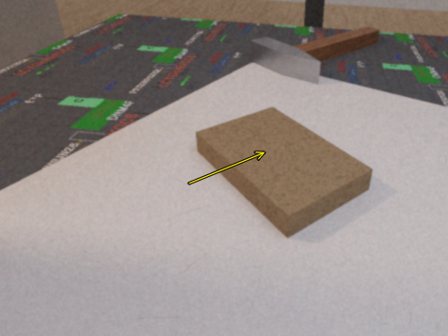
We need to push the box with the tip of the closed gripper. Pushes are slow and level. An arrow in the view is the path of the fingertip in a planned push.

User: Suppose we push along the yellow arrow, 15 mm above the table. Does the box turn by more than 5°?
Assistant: Yes
